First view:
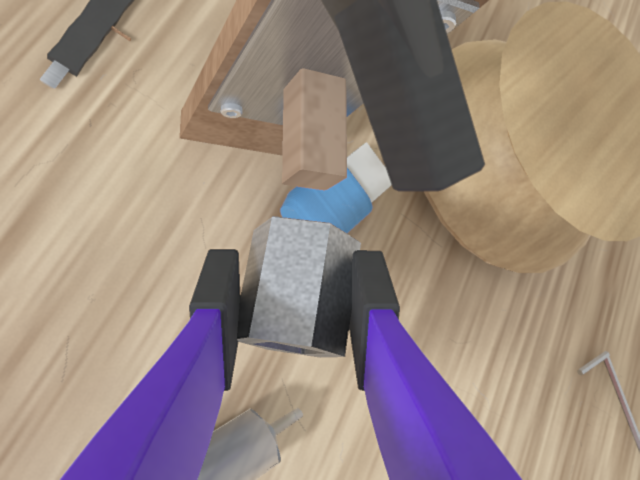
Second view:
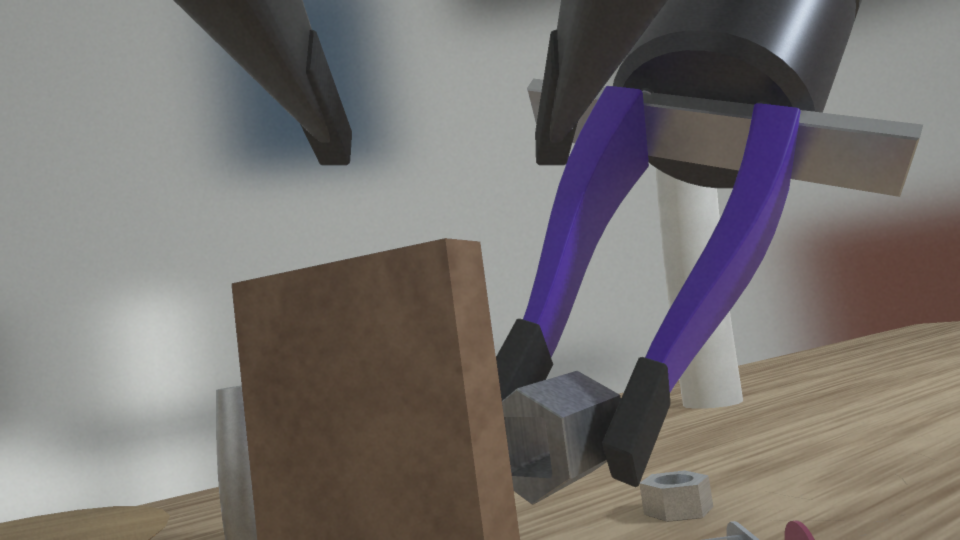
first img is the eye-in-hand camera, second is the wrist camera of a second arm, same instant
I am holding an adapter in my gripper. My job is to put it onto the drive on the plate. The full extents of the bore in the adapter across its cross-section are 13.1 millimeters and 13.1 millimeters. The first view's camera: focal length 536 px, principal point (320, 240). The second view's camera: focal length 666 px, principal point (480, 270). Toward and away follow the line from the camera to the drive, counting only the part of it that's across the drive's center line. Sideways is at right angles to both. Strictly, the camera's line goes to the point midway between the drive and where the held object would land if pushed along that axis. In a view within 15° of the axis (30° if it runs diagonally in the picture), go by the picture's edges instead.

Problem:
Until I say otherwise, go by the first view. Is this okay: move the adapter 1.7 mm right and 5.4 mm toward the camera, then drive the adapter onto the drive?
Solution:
Not yet. That move goes the wrong way. Tilt the adapter's rear end 9° right and 5° away from the camera, pivoting on its leading end. Shift the adapter 1.7 mm right and 5.4 mm away from the camera. Then slide it straight on.
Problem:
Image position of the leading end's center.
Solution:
(306, 235)
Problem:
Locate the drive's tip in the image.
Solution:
(314, 180)
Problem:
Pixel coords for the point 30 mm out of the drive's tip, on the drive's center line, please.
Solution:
(313, 301)
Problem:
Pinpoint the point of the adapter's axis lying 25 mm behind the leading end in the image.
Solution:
(288, 342)
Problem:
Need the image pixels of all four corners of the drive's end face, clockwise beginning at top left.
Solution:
(280, 184), (300, 169), (348, 176), (325, 190)
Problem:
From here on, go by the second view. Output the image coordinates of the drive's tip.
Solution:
(478, 485)
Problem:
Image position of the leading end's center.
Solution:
(523, 446)
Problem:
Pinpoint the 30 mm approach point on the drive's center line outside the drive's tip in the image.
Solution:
(538, 451)
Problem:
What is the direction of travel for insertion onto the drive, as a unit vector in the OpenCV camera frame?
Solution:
[-0.48, -0.01, -0.88]
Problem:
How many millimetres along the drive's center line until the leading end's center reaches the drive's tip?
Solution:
15.2 mm
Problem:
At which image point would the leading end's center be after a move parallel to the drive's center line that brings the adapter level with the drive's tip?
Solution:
(491, 463)
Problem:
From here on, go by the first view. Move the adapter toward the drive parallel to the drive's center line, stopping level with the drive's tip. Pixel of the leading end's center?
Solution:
(307, 173)
